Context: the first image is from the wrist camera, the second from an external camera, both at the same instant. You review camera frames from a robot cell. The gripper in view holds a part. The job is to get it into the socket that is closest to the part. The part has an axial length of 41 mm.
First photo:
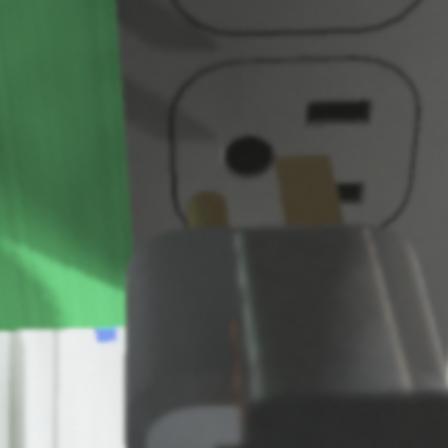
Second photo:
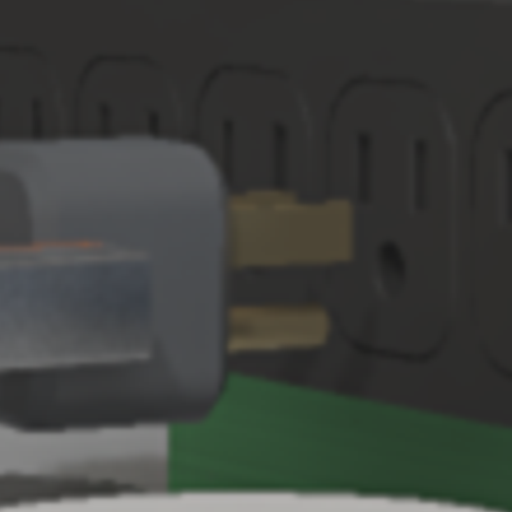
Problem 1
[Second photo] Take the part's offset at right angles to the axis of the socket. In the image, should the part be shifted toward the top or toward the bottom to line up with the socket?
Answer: Toward the top
